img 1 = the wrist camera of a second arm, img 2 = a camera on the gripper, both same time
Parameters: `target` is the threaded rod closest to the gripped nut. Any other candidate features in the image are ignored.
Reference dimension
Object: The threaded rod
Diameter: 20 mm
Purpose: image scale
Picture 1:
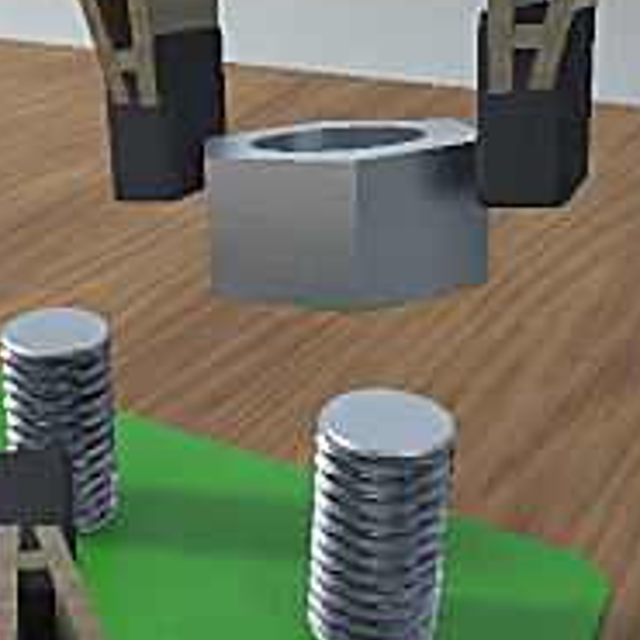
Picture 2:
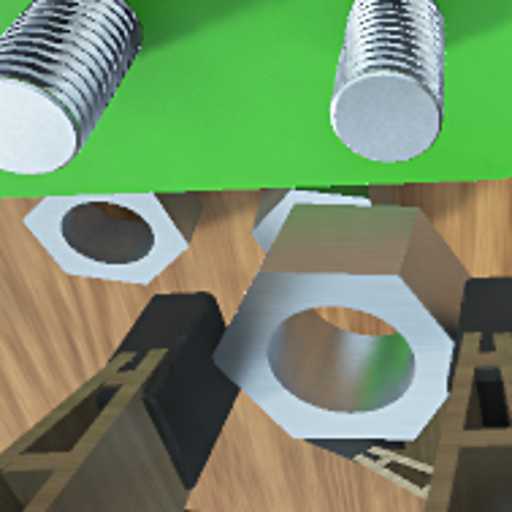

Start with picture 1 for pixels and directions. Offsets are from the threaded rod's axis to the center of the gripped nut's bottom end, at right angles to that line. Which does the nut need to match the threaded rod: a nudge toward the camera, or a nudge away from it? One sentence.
It needs a nudge away from the camera.

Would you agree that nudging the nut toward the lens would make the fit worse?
Yes

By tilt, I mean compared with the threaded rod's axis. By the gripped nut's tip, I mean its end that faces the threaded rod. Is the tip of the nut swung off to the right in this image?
Yes.

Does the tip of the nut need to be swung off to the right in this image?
No.

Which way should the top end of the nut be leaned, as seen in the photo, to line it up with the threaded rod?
Right

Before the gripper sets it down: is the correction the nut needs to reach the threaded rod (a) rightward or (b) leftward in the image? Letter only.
a

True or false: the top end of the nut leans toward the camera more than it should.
False

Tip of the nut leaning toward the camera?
Yes

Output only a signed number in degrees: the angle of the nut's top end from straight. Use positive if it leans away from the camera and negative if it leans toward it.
8
